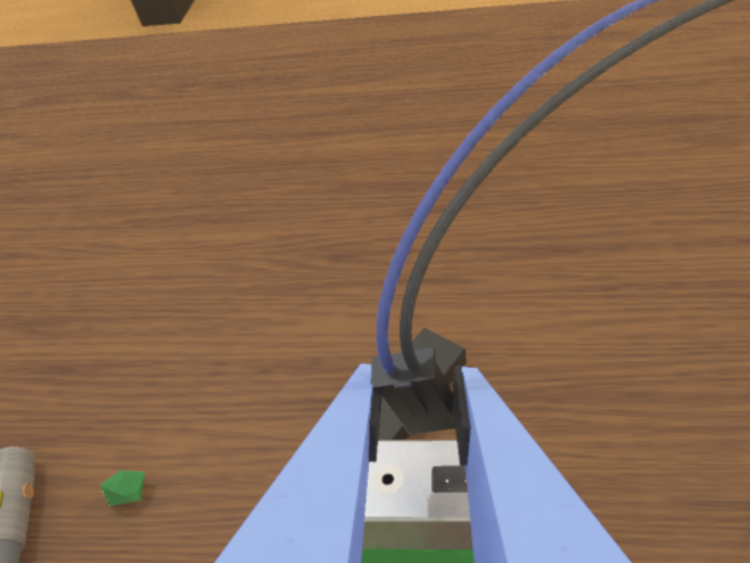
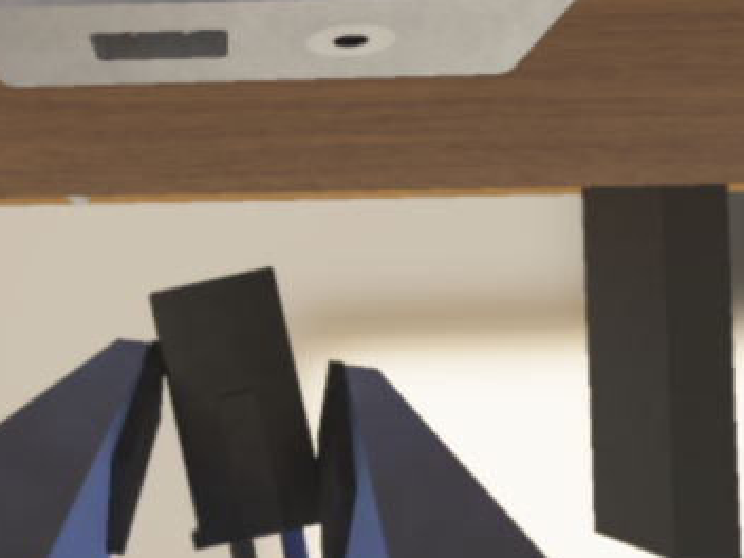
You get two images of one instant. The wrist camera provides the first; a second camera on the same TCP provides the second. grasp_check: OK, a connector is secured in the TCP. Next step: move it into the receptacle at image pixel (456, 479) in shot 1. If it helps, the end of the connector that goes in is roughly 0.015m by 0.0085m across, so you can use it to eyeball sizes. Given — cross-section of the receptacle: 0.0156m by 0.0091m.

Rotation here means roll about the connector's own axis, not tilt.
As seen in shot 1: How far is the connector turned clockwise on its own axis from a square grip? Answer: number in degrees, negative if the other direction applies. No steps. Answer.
-1
